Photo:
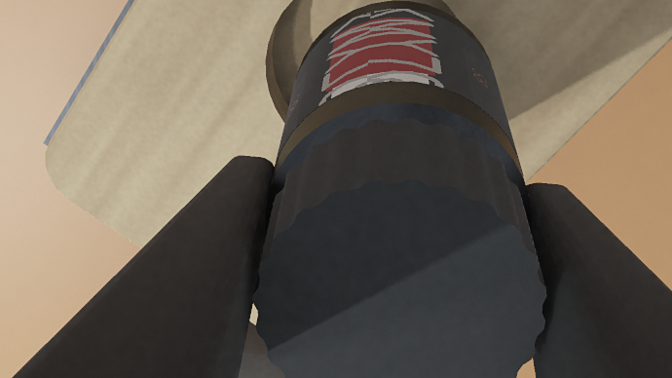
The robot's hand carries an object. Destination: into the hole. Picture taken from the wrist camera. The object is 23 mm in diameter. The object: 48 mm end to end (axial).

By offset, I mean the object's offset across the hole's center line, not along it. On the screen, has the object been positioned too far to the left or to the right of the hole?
It has been positioned too far to the right.
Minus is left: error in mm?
3.7 mm
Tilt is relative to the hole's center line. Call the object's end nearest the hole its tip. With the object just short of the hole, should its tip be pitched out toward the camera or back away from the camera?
Out toward the camera
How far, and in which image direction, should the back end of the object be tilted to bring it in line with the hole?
5° to the left
